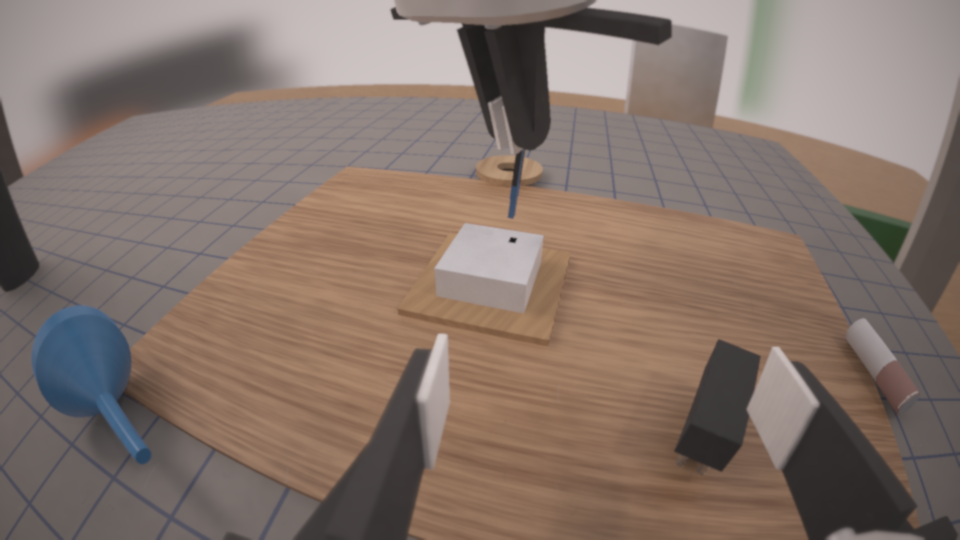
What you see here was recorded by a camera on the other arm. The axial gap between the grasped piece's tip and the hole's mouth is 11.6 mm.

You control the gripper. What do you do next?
Tilt the grasped piece's upper end 5 deg left and 4 deg to the near side, pivoting on its lower end. Shift the grasped piece 1 mm right and 1 mm to the near side. Then push it straight in.
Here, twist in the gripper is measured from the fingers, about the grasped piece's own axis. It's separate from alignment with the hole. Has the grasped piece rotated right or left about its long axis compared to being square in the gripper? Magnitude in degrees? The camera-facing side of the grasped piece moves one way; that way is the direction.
Hard to tell from this view: probably between 9 deg right and 59 deg right. A closer look or another angle would help.
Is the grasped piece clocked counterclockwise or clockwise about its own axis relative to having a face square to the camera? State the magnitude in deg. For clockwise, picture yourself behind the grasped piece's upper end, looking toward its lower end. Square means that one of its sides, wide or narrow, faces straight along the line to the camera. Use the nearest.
Unclear from this view: somewhere between 37 deg clockwise and 12 deg counterclockwise. I'd look again from closer, or from another side.
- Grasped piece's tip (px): (511, 216)
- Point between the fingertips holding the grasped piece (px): (522, 141)
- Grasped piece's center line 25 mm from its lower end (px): (519, 163)
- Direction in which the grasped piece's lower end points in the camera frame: [-0.10, 0.84, 0.53]
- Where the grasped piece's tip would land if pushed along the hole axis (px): (510, 239)
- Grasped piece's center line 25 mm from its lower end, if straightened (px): (513, 164)
